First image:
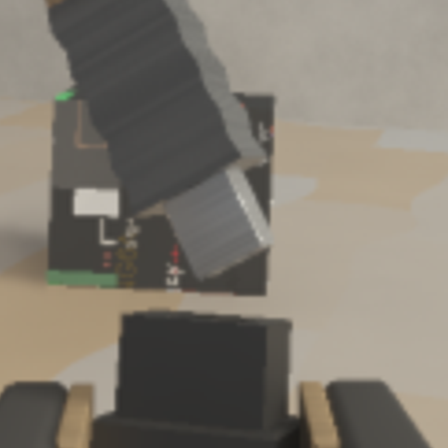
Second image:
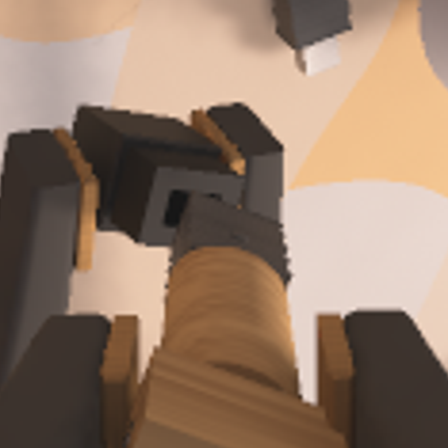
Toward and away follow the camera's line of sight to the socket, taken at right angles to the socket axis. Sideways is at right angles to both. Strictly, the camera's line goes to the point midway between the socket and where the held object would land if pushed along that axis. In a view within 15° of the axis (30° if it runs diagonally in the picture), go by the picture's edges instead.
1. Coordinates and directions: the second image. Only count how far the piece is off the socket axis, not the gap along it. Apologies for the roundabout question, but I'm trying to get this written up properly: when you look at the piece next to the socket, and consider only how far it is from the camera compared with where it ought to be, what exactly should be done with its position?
Move it closer to the camera
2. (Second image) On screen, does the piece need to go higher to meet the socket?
No
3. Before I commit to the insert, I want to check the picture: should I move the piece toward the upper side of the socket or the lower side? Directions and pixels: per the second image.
Move it toward the lower side in the picture.
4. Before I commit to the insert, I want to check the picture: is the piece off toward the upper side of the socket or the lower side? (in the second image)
It's off toward the upper side in the picture.
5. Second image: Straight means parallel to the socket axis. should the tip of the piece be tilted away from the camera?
no
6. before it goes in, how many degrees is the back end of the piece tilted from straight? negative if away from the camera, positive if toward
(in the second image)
+27°
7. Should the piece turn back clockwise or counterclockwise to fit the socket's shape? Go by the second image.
counterclockwise
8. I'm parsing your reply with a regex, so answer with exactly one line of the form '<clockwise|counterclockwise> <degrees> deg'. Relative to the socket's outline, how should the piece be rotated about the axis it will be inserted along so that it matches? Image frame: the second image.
counterclockwise 6 deg
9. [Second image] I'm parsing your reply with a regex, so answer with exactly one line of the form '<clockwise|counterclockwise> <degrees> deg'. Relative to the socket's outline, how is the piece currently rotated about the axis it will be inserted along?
clockwise 6 deg
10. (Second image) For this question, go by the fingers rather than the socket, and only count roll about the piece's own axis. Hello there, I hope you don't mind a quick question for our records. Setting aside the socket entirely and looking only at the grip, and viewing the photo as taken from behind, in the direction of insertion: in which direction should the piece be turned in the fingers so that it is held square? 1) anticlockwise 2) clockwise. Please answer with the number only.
1
